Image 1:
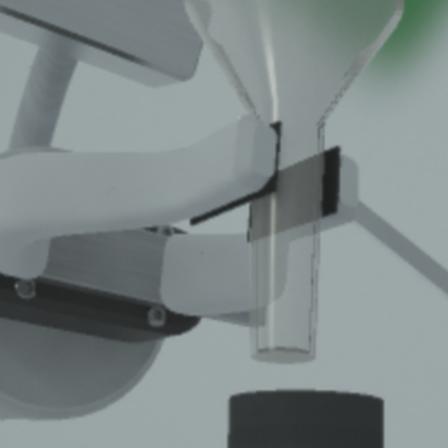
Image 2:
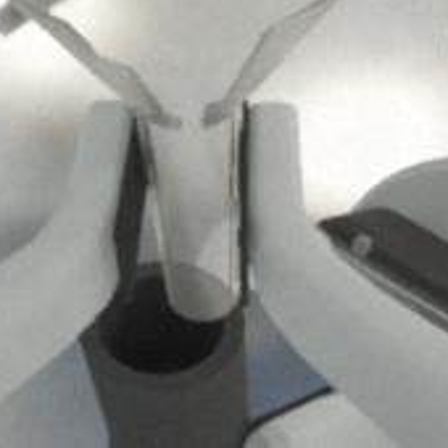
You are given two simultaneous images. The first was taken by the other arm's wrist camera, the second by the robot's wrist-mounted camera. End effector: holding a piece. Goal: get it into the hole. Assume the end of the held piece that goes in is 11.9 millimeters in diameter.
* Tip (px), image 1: (283, 357)
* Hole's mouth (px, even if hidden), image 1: (306, 401)
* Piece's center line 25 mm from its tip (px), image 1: (286, 199)
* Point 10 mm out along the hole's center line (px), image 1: (307, 336)
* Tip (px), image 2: (203, 293)
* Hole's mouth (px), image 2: (160, 323)
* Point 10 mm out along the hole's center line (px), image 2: (154, 284)
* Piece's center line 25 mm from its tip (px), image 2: (193, 178)
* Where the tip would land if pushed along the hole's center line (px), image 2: (205, 314)
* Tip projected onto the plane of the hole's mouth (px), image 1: (282, 395)
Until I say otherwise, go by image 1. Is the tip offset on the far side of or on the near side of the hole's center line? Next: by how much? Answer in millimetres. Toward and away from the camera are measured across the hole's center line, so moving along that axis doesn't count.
5.3 mm to the near side
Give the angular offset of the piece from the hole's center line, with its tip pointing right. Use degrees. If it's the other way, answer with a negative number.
0.6
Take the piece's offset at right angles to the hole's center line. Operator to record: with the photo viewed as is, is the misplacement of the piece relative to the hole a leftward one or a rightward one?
Leftward
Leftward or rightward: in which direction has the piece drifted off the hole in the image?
Leftward
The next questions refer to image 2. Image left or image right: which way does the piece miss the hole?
Image right
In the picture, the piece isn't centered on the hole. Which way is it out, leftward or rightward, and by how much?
Rightward, 6.3 mm
